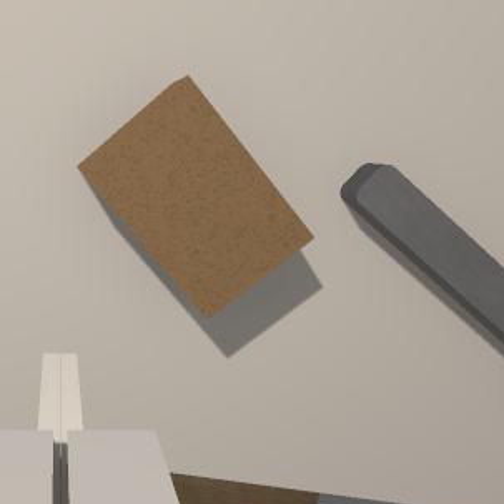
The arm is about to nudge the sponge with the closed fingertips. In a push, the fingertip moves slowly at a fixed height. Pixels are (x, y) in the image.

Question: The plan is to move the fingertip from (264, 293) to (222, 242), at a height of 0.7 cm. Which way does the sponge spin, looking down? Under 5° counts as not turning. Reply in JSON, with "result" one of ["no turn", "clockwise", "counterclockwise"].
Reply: {"result": "no turn"}
